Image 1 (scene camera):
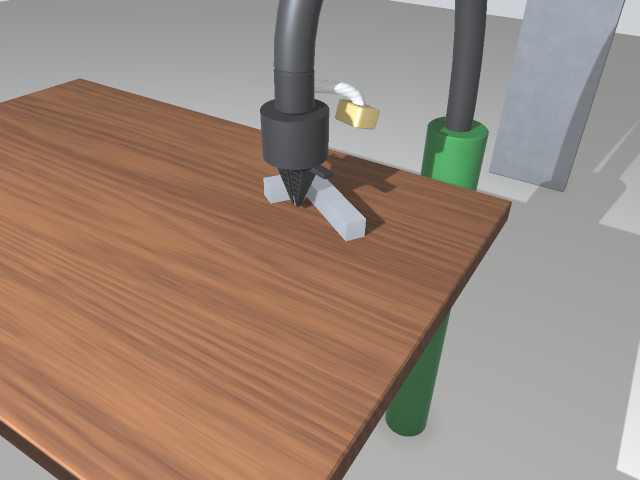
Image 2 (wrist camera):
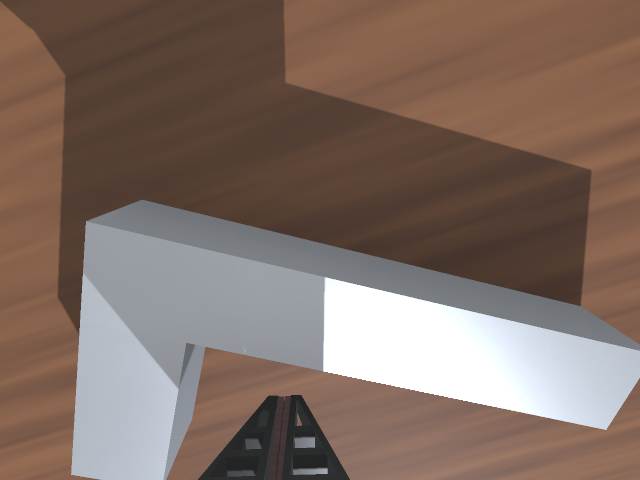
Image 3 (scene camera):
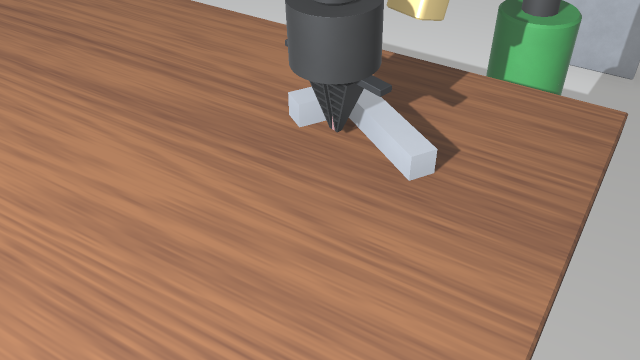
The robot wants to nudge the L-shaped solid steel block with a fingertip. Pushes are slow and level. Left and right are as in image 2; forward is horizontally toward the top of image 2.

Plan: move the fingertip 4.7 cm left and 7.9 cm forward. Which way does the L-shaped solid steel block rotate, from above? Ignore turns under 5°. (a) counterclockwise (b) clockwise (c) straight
b
